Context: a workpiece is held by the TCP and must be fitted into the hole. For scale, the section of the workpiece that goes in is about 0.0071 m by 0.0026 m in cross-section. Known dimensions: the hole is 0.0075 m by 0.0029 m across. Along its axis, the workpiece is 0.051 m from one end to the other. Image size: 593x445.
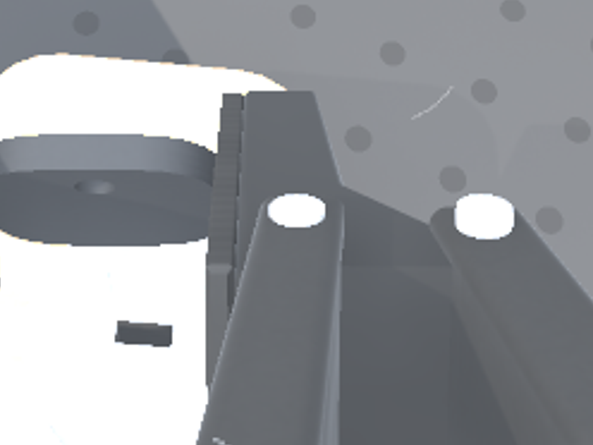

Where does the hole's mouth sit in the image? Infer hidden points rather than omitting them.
(144, 334)

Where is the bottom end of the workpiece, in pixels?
(137, 293)

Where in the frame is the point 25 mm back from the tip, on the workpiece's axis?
(117, 234)

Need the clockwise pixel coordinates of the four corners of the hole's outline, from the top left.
(117, 320), (173, 324), (171, 348), (114, 343)

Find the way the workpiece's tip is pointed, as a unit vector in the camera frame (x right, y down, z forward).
[0.00, 0.54, 0.84]

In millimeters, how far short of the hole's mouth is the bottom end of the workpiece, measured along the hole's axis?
Unclear from nearly end-on: probably 0 to 10 mm. A side view would help.

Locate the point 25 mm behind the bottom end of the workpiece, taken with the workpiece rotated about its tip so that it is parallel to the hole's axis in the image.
(134, 241)

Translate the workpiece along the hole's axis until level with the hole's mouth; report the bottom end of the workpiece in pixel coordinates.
(138, 307)

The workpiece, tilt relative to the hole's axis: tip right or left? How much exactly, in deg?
4 degrees right

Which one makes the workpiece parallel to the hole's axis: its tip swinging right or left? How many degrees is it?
4 degrees left

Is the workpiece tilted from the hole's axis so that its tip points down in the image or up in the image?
down

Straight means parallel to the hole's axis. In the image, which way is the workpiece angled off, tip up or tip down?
Tip down

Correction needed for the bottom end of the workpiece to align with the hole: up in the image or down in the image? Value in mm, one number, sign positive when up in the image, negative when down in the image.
-3
